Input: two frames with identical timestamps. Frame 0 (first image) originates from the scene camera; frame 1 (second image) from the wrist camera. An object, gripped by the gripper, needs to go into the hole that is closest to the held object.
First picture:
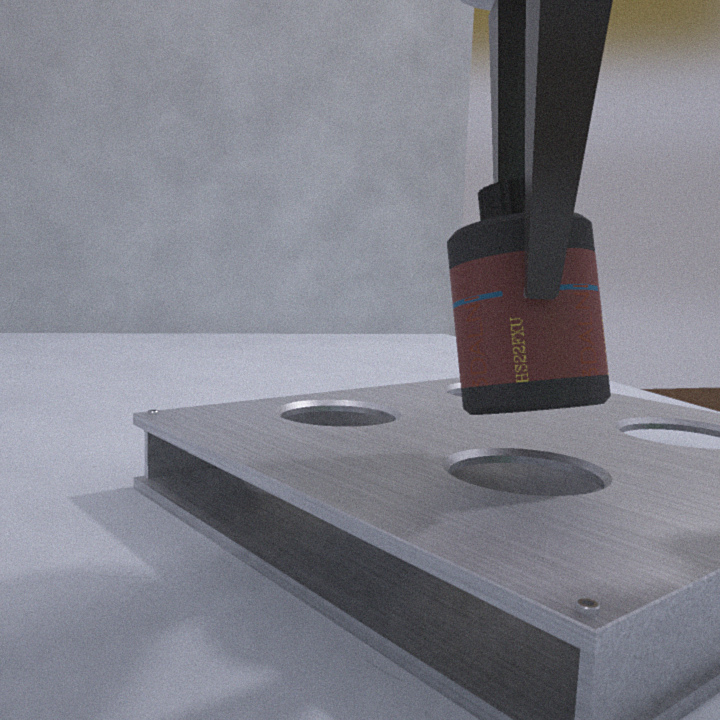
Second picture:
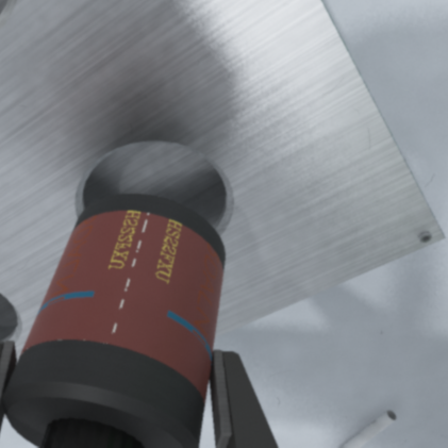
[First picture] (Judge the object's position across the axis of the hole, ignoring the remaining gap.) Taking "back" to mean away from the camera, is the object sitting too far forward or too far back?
too far back

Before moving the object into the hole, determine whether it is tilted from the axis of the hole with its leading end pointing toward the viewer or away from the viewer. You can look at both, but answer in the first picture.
Toward

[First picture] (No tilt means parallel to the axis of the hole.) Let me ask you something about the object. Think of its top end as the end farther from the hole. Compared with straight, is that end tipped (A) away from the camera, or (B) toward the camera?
A

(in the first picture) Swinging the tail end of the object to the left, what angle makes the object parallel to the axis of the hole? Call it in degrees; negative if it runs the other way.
-10

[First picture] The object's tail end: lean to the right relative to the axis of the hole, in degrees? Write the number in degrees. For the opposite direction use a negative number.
-10

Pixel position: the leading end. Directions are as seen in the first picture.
(536,409)

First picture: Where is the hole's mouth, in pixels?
(525,469)

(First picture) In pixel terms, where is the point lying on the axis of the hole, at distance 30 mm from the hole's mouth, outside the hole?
(532,368)

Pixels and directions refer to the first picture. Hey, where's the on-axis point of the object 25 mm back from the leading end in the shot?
(527,324)

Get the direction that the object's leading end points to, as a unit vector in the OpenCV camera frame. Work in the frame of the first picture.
[0.09, 0.99, -0.06]

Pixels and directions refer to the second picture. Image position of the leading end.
(150,243)

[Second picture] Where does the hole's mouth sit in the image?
(154,208)

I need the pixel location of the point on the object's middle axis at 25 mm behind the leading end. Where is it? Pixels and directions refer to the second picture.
(129,320)

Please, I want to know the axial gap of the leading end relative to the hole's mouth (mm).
18

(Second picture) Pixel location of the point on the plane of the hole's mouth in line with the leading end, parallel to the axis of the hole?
(150,202)

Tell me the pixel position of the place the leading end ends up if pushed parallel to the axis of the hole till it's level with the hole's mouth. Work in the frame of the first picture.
(531,468)
